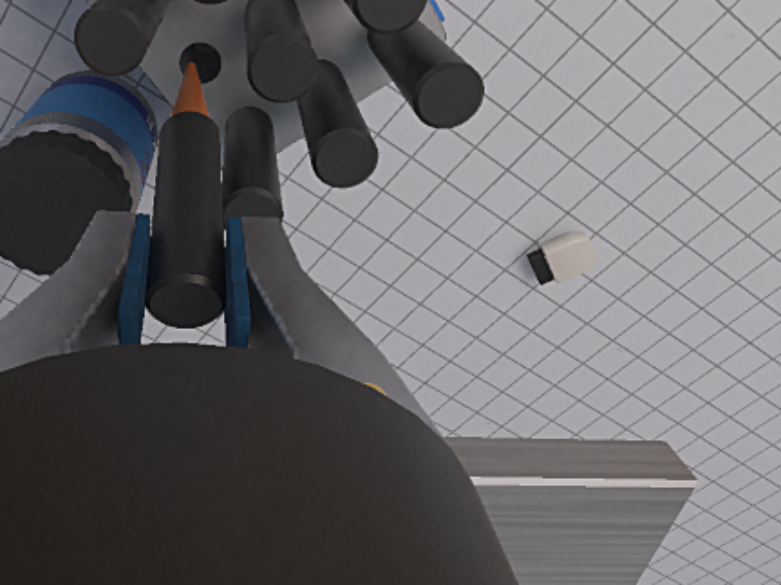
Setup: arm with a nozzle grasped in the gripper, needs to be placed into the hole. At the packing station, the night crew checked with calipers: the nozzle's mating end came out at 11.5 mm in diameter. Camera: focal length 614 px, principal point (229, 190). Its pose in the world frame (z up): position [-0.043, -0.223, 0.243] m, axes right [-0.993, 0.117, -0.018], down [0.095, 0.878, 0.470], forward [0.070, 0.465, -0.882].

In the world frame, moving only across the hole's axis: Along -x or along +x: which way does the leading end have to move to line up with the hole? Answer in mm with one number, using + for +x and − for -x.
-2.5

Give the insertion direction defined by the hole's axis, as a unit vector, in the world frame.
[0.00, 0.00, -1.00]

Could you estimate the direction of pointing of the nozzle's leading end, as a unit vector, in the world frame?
[0.03, -0.20, -0.98]

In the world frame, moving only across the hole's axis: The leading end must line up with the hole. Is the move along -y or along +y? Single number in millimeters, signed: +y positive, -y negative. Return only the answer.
0.1

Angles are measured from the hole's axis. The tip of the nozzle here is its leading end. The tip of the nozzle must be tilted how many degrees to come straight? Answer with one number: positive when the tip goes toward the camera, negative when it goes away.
-10.2°

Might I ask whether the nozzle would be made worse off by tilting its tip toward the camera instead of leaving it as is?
Yes

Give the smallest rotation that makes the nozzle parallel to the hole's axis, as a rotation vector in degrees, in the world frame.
[12, 2, 0]

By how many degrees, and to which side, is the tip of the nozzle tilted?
5.6° to the left

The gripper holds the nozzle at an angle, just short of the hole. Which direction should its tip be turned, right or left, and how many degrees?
Right, 5.6 degrees

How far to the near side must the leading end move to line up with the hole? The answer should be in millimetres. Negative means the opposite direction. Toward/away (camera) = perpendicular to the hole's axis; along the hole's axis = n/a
0.8
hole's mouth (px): (200, 63)
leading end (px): (191, 65)
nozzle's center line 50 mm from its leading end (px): (188, 172)
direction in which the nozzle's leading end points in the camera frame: [-0.04, -0.63, 0.77]
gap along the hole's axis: 1.8 mm
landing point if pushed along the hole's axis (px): (191, 63)
